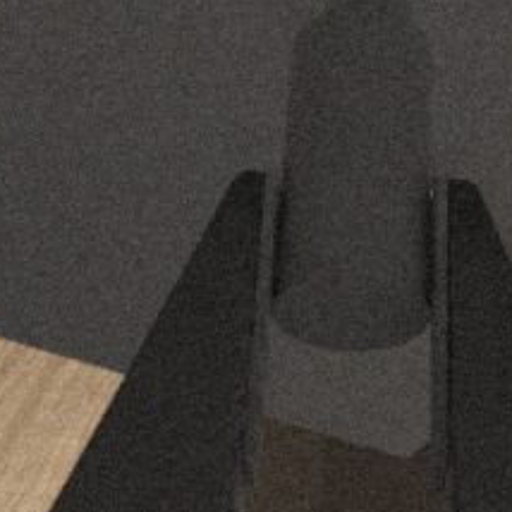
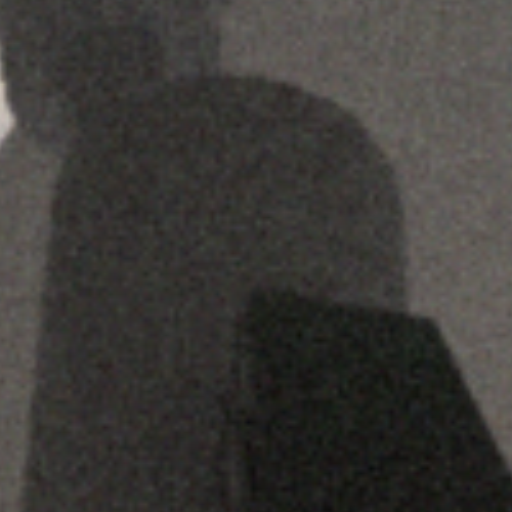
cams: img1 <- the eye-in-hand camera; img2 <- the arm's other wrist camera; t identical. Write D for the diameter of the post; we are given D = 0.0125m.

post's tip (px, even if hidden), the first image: (363, 73)
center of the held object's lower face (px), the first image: (361, 53)
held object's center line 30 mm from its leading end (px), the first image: (353, 267)
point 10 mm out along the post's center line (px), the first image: (358, 133)
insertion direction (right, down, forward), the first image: [0.04, -0.79, 0.61]
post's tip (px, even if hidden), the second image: (125, 197)
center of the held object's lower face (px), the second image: (227, 220)
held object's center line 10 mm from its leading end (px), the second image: (225, 350)
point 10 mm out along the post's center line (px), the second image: (139, 323)
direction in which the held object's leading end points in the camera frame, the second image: [0.00, -0.68, 0.73]
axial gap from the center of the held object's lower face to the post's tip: 1.4 mm
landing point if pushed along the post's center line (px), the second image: (225, 203)
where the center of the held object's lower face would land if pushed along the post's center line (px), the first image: (362, 45)

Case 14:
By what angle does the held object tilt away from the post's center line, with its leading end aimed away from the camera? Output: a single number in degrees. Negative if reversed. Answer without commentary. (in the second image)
0

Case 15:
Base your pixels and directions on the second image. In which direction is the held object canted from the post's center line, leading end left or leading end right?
right

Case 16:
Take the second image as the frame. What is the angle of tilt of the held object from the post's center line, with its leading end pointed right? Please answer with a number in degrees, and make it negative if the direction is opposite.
6

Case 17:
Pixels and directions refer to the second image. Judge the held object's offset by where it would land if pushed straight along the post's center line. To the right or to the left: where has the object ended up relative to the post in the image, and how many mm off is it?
To the right, 4.7 mm

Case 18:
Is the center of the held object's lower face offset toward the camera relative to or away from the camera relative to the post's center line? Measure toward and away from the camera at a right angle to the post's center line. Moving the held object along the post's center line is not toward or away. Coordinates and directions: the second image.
away

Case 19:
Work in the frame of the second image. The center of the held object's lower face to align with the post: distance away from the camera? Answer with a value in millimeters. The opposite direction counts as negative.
-1.1
